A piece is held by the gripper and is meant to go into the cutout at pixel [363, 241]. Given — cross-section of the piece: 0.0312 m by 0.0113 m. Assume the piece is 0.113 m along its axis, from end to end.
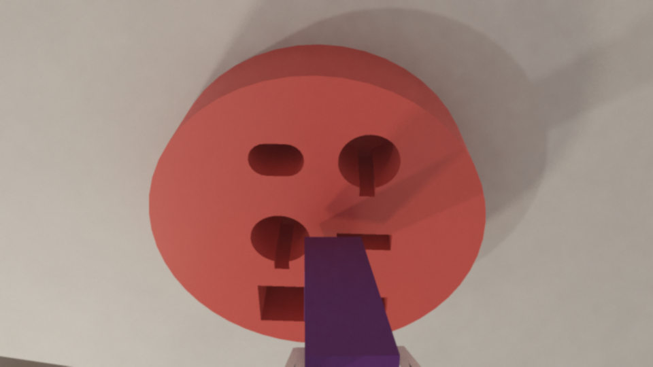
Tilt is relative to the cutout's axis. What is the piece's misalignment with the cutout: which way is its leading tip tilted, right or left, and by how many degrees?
Left, 5 degrees
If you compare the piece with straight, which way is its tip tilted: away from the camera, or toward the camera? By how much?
Away from the camera, 19 degrees
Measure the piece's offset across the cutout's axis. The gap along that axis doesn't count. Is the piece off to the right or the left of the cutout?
It's off to the left.
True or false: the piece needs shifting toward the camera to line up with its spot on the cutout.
False
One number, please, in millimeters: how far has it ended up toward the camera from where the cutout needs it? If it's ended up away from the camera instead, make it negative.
+5 mm
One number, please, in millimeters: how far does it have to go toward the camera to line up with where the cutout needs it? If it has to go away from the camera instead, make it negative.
-5 mm
